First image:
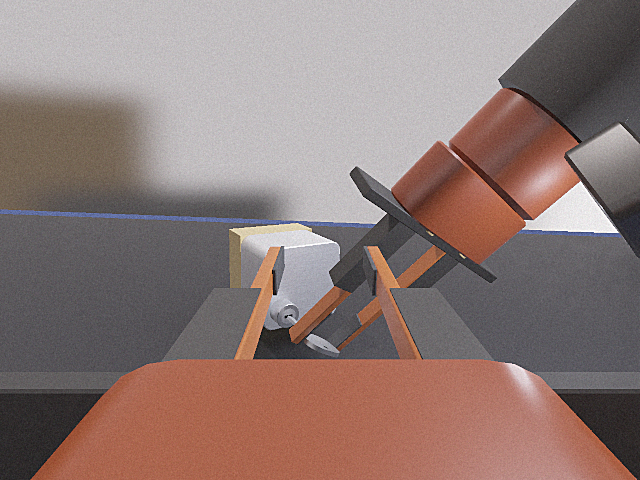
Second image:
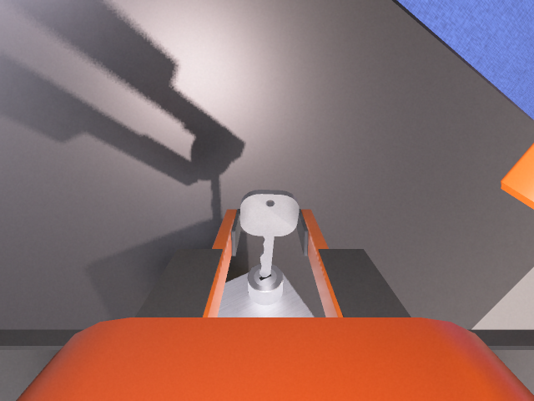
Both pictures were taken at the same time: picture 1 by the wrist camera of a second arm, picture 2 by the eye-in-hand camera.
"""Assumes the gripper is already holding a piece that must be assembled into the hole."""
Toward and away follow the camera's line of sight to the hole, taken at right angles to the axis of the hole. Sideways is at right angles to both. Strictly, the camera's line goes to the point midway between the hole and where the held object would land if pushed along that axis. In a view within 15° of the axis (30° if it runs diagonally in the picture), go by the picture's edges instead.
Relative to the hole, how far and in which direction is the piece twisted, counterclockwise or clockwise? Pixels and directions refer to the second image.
It's twisted 28.8° clockwise.

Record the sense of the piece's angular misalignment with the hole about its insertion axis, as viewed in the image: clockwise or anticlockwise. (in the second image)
clockwise

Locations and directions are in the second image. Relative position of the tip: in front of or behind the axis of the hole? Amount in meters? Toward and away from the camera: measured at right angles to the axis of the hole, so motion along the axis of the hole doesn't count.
0.000 m

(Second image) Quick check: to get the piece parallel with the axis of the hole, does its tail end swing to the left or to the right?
Left

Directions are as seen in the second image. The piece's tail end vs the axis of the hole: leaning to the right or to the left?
Right

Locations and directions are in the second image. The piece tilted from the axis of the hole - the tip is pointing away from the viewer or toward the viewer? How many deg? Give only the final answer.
Toward, 0.4°
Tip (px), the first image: (289, 317)
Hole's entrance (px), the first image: (288, 316)
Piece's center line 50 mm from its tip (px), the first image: (320, 345)
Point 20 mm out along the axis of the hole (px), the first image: (301, 326)
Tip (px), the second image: (264, 275)
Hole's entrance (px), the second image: (265, 276)
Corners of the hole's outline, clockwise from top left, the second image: (258, 277), (269, 272), (271, 275), (260, 280)
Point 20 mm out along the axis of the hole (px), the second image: (265, 253)
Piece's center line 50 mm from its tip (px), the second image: (269, 209)
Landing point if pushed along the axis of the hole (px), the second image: (264, 276)
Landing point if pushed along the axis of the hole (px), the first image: (288, 316)
